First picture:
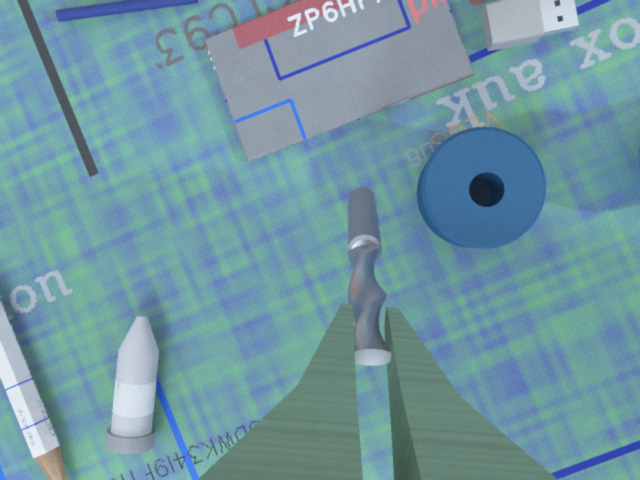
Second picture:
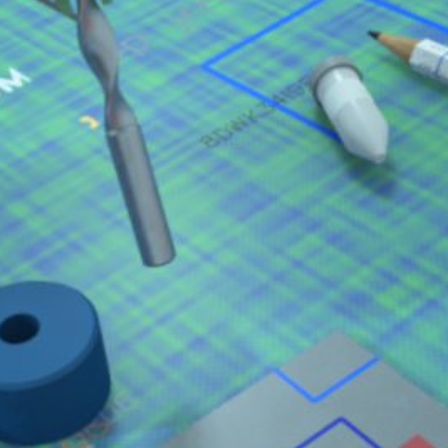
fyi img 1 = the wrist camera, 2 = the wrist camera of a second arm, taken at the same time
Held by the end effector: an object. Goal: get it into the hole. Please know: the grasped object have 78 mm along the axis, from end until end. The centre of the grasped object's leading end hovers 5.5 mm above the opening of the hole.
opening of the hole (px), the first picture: [486, 189]
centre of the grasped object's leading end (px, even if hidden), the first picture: [361, 199]
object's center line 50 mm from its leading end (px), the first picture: [366, 281]
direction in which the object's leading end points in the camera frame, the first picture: [0.04, -0.45, 0.89]
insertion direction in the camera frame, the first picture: [0.10, 0.00, 1.00]
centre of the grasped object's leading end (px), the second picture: [160, 262]
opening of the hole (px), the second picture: [18, 328]
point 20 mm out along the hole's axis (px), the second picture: [1, 268]
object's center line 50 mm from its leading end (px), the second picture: [103, 63]
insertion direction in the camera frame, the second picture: [0.13, 0.66, 0.74]
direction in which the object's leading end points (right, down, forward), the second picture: [0.28, 0.89, 0.37]
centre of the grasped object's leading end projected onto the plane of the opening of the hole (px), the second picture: [162, 278]
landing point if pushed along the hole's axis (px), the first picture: [362, 200]
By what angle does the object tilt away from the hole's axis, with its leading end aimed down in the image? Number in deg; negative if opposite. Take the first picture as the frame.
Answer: -26
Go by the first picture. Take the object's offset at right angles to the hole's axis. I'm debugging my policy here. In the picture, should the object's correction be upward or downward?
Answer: Upward
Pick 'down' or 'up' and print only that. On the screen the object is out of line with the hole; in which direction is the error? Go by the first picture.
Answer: down
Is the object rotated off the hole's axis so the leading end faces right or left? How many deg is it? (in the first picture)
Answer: left, 3°
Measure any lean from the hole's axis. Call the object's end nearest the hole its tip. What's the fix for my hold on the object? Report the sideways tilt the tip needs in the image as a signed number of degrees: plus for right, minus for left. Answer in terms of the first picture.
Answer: 3°
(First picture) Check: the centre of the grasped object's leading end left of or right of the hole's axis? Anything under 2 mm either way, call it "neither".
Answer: left
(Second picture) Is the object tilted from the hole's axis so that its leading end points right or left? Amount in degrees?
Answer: right, 5°
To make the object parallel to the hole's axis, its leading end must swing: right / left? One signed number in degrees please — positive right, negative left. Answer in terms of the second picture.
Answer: -5
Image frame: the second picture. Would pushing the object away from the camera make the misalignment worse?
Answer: Yes
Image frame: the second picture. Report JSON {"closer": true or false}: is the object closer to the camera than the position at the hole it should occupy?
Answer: {"closer": false}
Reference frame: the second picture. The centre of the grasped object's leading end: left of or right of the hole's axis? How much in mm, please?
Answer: right, 38.1 mm
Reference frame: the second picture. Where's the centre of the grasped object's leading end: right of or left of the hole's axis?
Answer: right
